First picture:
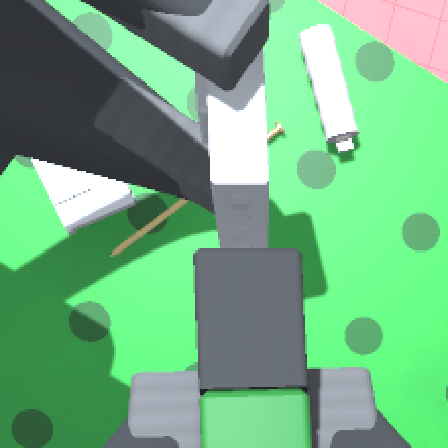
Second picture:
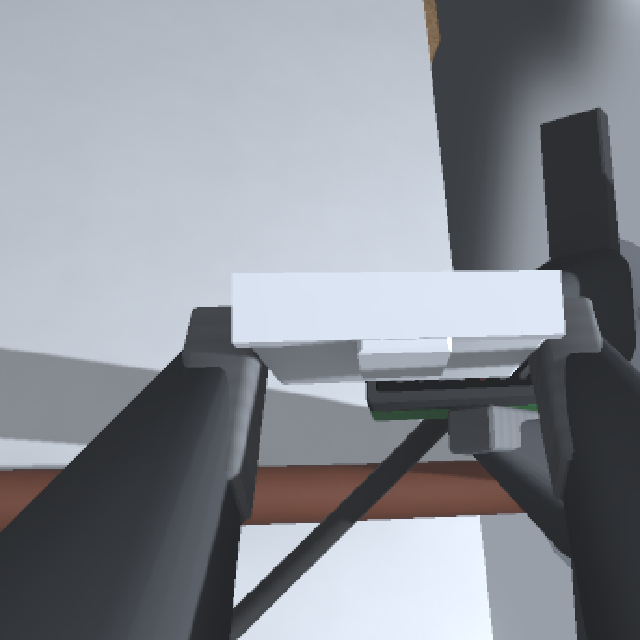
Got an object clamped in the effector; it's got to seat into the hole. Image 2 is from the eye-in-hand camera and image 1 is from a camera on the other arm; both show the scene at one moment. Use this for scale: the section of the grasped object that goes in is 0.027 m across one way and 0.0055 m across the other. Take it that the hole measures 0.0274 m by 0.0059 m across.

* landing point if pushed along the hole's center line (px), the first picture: (247, 331)
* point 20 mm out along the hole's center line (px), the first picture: (241, 105)
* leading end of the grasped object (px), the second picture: (398, 358)
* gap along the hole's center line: 11.1 mm
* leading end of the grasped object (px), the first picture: (242, 232)

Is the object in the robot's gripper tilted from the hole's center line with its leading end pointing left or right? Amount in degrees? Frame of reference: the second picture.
left, 2°
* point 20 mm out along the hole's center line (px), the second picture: (494, 335)
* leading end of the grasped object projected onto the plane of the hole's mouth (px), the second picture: (399, 372)

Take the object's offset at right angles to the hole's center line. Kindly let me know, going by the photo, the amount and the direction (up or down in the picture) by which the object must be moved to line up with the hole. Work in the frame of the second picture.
Up, 1.2 mm

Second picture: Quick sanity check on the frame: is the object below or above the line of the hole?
Below
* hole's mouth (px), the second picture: (478, 366)
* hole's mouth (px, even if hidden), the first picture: (250, 302)
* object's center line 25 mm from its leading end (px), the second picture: (403, 307)
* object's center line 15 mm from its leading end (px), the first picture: (237, 101)

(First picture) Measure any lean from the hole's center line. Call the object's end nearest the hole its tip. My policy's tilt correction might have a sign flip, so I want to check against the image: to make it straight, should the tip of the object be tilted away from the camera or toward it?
The tip should be tilted toward the camera.

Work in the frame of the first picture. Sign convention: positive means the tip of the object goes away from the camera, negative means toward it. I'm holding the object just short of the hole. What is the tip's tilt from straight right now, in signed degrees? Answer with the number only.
2
